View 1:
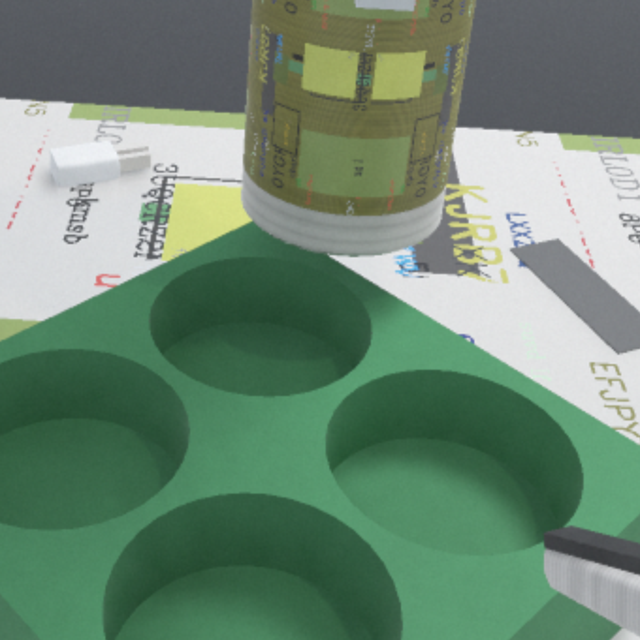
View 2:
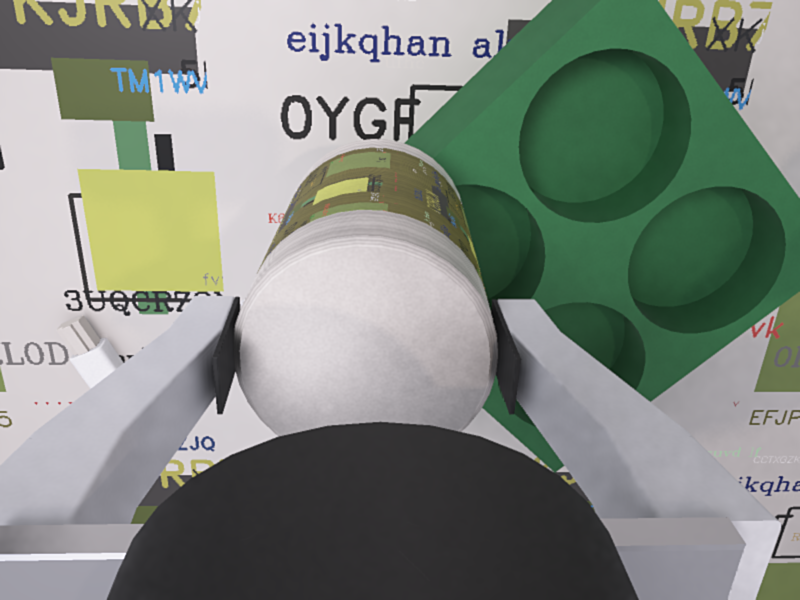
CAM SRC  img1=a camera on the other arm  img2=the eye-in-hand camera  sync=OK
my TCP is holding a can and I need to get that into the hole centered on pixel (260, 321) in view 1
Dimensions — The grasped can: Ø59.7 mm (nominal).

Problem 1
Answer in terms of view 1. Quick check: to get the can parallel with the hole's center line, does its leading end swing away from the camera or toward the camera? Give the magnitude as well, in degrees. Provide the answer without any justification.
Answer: 3.0° away

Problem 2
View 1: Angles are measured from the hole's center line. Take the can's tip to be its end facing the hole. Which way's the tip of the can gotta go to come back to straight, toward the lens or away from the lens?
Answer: Away

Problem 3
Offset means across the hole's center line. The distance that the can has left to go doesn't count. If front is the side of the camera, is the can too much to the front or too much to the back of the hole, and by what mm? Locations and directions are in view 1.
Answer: Too much to the back, 35.5 mm.

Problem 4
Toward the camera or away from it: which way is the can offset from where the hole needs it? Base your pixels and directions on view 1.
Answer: Away

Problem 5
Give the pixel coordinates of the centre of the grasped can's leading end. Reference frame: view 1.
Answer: (340, 207)

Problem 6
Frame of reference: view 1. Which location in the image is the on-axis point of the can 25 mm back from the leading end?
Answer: (348, 132)

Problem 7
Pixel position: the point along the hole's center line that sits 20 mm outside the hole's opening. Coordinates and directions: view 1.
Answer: (264, 263)

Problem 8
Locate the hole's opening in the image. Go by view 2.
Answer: (464, 263)

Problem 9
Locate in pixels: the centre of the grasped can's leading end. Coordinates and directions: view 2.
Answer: (377, 224)

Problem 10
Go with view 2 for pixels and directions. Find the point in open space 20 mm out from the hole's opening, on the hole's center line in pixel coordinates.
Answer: (472, 284)

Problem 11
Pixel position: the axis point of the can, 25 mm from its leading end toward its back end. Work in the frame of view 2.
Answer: (375, 250)

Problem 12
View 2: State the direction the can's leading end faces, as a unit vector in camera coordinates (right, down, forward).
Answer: [-0.01, -0.43, 0.90]

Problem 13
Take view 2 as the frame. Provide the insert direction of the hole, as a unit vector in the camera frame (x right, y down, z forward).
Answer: [-0.06, -0.43, 0.90]

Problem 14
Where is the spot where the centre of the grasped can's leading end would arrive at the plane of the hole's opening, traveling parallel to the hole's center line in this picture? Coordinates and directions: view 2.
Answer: (376, 208)

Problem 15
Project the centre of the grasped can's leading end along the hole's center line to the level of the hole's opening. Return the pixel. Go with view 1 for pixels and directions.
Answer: (334, 256)
